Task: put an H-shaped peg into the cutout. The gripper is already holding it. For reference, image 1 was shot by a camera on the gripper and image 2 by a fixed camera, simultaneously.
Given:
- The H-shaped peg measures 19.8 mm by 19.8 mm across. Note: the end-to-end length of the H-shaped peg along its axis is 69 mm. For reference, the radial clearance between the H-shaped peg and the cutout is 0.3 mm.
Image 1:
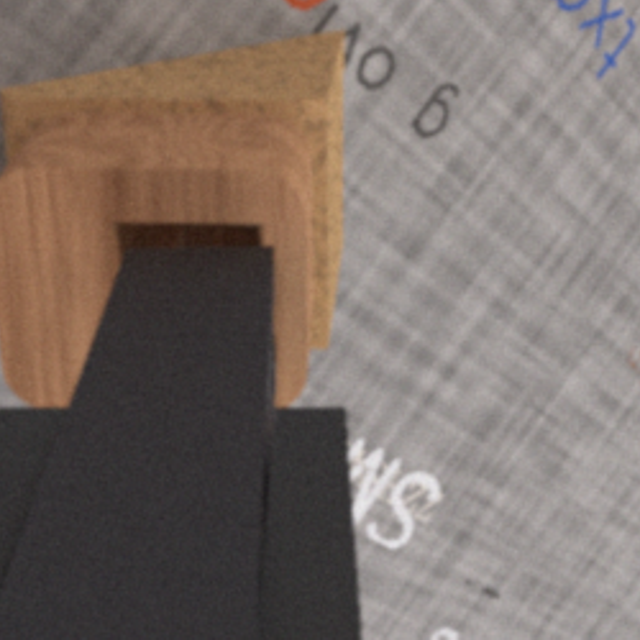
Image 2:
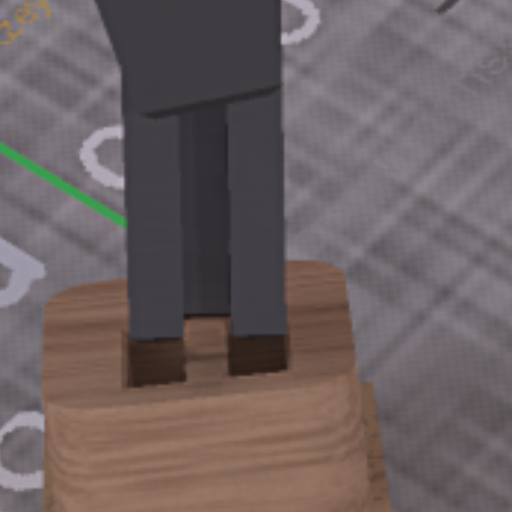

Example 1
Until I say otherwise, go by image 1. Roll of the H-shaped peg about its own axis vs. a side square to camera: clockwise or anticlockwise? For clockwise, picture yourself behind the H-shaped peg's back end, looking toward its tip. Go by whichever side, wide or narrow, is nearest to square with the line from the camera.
Anticlockwise
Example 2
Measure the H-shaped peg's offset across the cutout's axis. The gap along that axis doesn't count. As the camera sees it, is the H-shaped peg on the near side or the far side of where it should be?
the near side
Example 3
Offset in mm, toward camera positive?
1.4 mm
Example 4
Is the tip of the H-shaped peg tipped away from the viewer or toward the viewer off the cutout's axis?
Away
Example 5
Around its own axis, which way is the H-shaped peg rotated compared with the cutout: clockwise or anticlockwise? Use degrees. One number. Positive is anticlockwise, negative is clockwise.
0.0
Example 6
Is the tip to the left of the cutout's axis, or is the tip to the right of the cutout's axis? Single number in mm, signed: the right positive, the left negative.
+2.5
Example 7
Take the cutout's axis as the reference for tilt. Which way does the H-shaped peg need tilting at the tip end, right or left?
Right
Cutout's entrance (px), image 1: (190, 290)
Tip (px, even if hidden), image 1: (203, 310)
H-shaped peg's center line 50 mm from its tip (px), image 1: (154, 586)
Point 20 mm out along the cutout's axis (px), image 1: (165, 379)
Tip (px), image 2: (206, 312)
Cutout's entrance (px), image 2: (205, 348)
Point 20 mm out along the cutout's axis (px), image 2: (188, 202)
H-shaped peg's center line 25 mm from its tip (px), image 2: (201, 130)
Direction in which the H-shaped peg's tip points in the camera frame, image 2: [0.02, 0.91, 0.41]
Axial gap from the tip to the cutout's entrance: 5.9 mm
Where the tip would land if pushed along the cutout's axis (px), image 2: (211, 355)
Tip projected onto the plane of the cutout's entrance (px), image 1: (209, 286)
